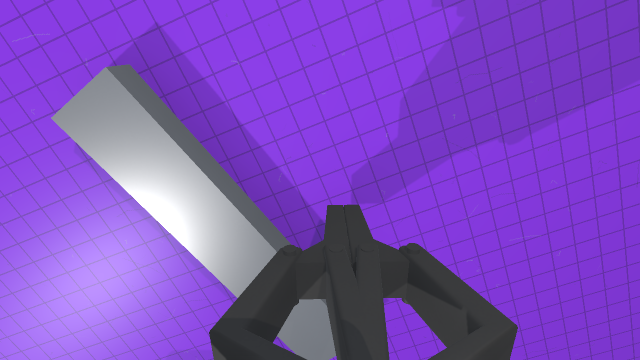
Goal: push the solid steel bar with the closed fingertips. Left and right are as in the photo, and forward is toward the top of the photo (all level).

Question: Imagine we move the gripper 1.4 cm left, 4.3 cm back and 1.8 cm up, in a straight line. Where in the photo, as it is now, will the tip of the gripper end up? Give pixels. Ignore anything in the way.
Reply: (311, 325)

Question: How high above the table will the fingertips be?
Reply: 3.0 cm

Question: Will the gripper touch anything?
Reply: No

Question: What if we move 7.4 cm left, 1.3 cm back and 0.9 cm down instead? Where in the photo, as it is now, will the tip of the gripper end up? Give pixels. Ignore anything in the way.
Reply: (186, 234)

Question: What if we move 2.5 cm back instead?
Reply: (341, 266)

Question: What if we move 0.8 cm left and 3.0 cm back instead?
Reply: (324, 276)

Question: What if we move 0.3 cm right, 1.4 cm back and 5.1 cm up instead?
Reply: (361, 334)
